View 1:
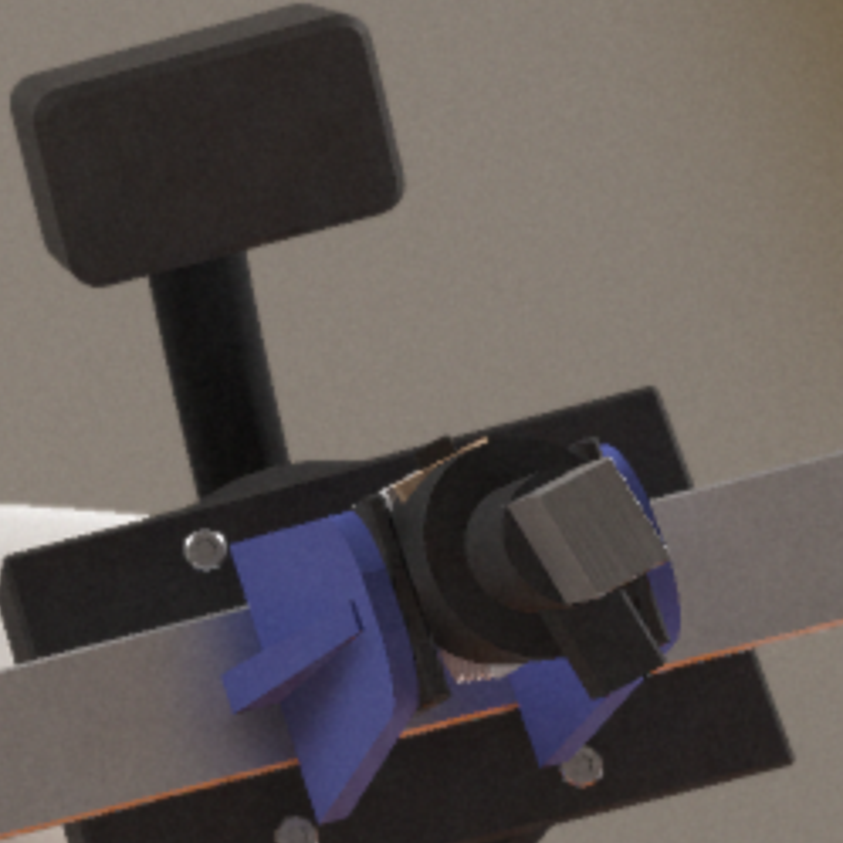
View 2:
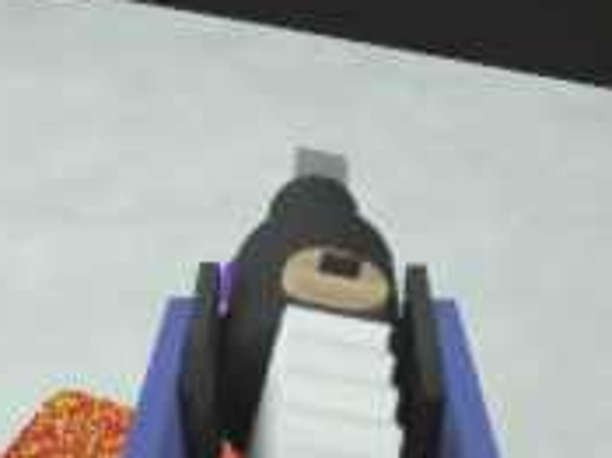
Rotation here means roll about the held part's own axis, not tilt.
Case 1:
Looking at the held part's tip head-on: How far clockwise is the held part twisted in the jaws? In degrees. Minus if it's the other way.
-13
